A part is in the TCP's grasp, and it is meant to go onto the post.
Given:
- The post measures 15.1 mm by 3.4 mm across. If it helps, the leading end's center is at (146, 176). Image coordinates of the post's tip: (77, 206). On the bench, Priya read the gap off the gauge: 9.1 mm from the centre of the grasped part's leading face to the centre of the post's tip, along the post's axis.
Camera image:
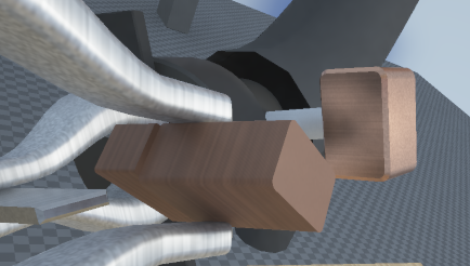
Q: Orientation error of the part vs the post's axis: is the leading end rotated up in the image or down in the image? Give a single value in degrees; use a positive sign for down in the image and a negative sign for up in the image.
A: -1
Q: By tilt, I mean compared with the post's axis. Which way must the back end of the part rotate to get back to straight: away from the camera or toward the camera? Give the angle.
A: Toward the camera, 2°
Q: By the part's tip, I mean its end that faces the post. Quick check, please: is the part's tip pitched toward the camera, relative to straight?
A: Yes
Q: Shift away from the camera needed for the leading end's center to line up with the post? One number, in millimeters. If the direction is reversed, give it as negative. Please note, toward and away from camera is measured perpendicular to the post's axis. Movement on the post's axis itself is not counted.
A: -8
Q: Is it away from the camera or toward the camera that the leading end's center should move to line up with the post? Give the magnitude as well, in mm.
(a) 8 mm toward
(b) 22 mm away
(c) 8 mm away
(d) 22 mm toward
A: a
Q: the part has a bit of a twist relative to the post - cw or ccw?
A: cw
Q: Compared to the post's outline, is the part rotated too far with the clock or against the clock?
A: with
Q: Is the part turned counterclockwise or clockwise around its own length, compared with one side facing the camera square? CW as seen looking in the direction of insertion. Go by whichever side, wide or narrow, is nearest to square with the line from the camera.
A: Clockwise
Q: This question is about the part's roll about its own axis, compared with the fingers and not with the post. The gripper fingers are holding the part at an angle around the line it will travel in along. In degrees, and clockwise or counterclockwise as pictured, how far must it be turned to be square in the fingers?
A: 27 degrees, counterclockwise
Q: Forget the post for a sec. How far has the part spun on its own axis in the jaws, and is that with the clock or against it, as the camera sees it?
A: 27 degrees with the clock
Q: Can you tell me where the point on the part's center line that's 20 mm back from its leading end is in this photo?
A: (226, 177)
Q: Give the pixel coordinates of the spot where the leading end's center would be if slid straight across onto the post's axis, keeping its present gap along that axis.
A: (110, 207)
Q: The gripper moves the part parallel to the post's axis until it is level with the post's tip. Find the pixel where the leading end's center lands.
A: (115, 176)
